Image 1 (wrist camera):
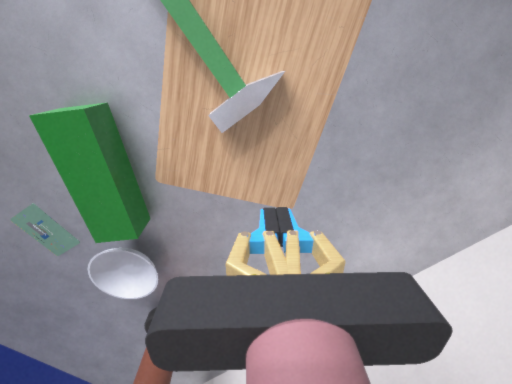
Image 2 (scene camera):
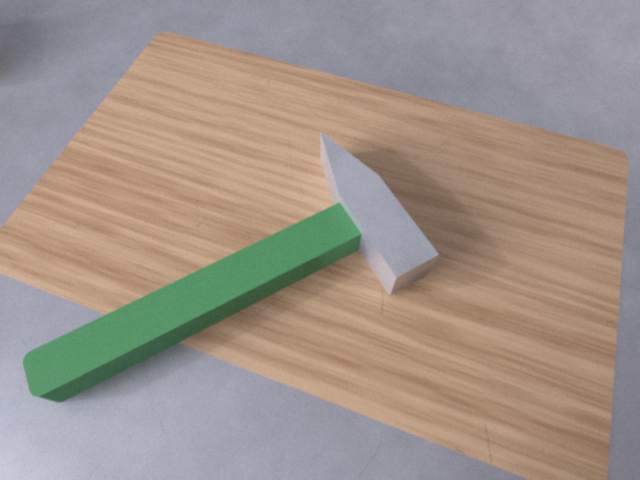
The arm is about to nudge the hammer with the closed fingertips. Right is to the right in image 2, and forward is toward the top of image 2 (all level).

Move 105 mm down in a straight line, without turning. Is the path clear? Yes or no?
Yes
